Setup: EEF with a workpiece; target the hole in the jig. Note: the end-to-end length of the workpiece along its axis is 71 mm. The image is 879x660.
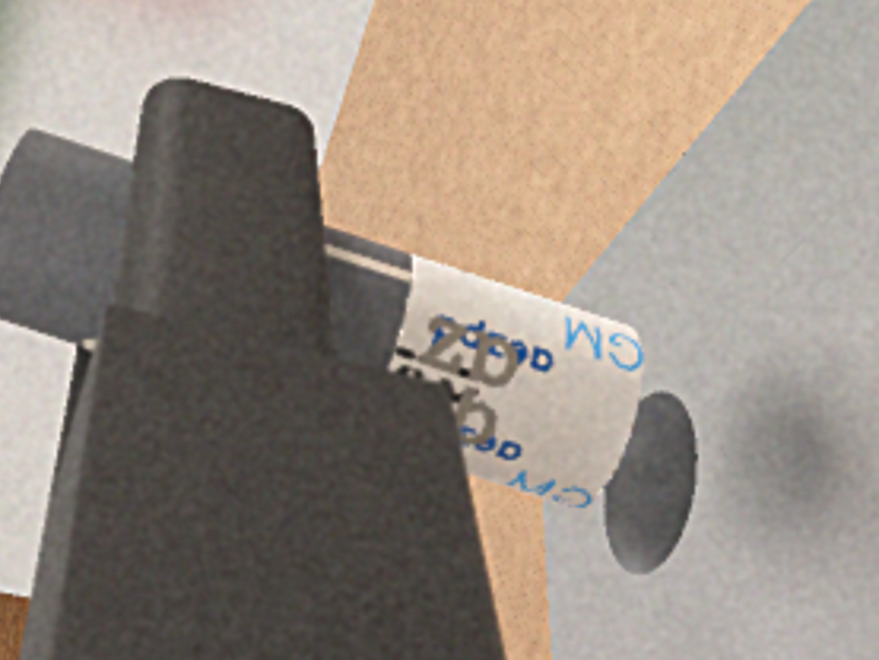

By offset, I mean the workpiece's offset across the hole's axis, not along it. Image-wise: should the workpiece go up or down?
Down

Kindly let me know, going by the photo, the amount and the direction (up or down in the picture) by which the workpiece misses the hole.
Up, 5.9 mm

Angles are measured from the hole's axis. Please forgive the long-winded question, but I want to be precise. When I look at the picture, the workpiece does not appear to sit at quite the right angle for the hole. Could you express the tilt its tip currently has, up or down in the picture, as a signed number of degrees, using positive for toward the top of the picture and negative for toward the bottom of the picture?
-5°

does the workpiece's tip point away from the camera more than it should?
no

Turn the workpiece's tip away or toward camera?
away

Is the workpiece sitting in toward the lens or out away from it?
in
